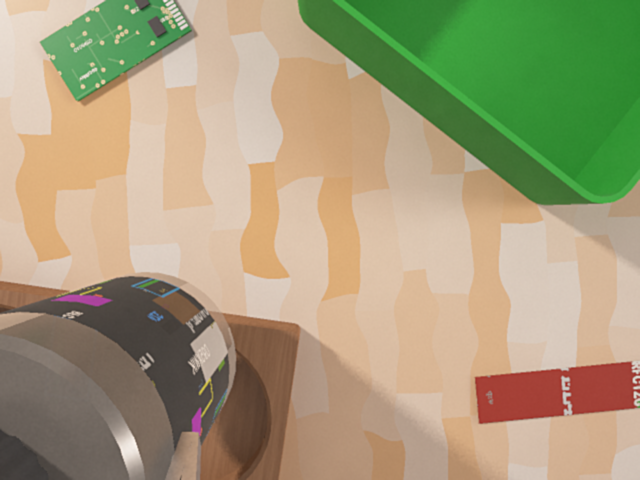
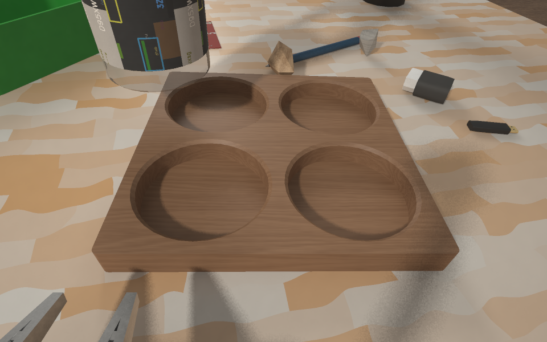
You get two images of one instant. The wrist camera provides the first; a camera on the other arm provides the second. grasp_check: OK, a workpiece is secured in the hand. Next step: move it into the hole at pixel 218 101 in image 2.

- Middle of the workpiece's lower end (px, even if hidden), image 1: (149, 357)
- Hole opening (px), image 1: (182, 418)
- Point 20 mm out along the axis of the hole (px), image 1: (168, 439)
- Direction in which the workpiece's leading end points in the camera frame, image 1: [0.00, -0.05, 1.00]
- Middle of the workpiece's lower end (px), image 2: (160, 68)
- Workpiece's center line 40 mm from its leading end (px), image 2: (146, 3)
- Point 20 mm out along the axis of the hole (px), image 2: (215, 76)
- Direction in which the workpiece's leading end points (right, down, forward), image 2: [-0.05, 0.72, 0.70]
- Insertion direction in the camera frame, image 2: [-0.05, 0.72, 0.70]
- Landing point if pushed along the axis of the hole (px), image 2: (168, 106)
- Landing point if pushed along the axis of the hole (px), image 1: (173, 338)
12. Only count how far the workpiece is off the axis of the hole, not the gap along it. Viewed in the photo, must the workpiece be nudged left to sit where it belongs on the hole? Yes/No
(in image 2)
No
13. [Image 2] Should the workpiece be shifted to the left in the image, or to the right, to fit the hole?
It should be shifted to the right.
